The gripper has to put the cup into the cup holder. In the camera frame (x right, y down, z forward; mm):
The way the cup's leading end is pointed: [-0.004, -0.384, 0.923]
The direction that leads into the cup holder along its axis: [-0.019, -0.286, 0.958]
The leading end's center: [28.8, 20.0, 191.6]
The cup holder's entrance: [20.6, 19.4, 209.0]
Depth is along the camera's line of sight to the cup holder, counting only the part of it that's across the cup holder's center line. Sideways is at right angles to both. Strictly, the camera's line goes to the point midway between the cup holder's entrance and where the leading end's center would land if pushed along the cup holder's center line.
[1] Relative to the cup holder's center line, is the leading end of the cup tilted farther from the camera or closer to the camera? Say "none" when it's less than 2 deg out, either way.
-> Closer
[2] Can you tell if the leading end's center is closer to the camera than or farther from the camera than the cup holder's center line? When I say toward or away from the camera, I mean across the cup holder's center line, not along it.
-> Closer
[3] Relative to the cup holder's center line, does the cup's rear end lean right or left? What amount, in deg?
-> 3 deg left
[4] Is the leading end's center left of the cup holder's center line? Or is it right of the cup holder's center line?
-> Right
